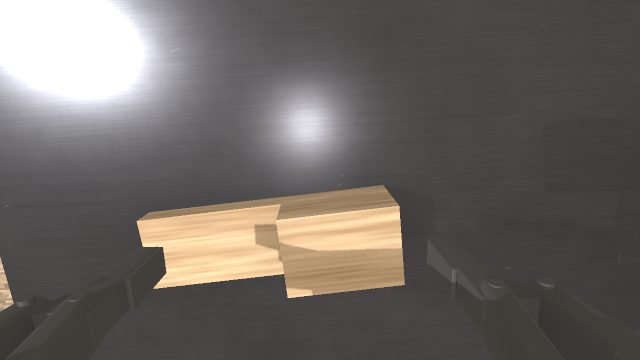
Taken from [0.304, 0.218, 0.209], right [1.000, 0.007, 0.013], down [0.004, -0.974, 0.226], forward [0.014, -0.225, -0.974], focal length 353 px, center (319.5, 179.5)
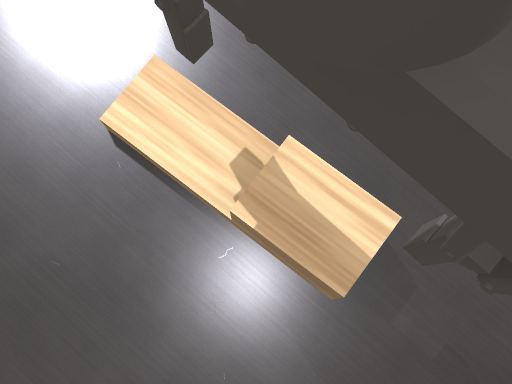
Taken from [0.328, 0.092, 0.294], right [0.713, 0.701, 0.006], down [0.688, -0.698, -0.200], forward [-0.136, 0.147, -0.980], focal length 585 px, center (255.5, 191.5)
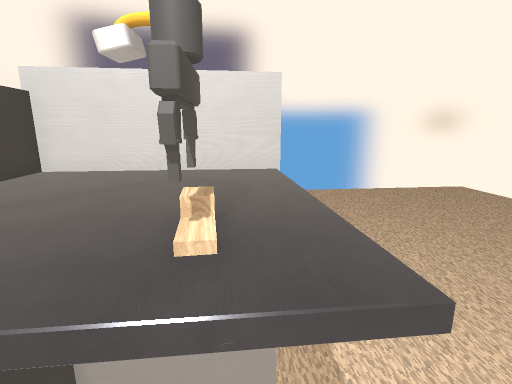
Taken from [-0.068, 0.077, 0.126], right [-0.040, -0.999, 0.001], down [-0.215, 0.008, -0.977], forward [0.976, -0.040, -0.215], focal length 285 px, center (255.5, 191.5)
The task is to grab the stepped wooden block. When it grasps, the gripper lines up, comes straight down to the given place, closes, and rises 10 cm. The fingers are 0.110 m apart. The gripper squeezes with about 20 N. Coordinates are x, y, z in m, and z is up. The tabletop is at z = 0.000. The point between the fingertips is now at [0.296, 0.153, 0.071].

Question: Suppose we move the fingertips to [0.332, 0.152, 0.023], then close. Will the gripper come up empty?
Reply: No.

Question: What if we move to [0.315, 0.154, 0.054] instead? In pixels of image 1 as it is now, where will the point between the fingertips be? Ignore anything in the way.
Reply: [337, 237]

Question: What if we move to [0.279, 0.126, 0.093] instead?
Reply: [248, 347]
